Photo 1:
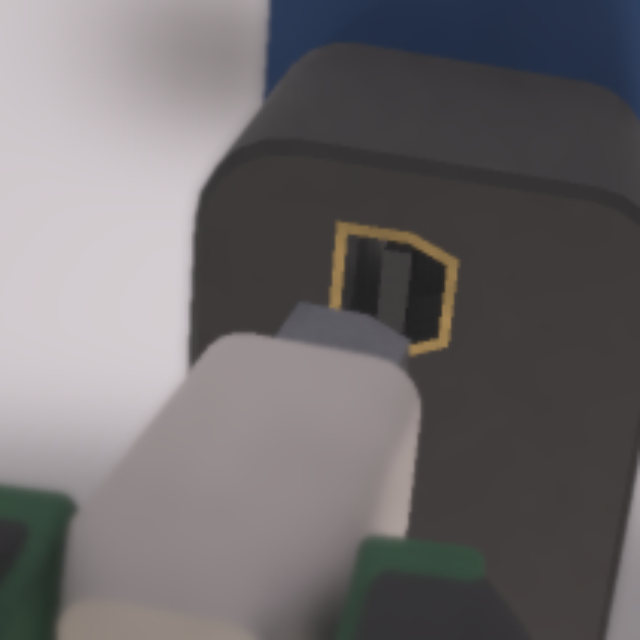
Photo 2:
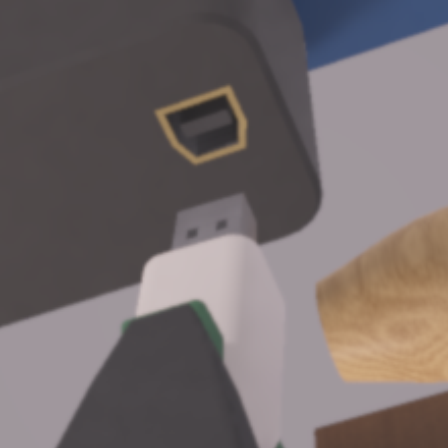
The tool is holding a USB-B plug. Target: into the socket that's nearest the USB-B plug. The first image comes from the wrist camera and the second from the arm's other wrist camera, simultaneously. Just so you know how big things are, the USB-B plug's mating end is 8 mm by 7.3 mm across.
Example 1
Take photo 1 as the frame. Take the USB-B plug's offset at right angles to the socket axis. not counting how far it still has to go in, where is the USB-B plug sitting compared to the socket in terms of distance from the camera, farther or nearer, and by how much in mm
nearer, 1.9 mm
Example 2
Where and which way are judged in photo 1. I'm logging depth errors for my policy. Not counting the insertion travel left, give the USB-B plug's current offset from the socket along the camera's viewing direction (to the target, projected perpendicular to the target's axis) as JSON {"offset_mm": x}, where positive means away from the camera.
{"offset_mm": -1.9}
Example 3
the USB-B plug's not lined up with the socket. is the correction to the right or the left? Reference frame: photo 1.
to the right
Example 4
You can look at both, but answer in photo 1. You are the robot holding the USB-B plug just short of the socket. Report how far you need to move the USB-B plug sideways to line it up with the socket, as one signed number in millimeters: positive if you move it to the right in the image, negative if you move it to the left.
+1.2 mm
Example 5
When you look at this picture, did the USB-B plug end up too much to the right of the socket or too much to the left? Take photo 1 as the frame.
left
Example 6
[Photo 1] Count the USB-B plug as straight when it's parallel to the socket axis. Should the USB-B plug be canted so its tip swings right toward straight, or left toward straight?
Left
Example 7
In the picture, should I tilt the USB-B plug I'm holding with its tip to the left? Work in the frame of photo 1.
Yes
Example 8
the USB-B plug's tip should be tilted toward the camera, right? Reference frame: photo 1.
no
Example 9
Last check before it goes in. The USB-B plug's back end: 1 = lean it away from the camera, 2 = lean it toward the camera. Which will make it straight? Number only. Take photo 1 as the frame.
2
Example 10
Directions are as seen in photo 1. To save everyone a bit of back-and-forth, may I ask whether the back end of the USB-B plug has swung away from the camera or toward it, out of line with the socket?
Away
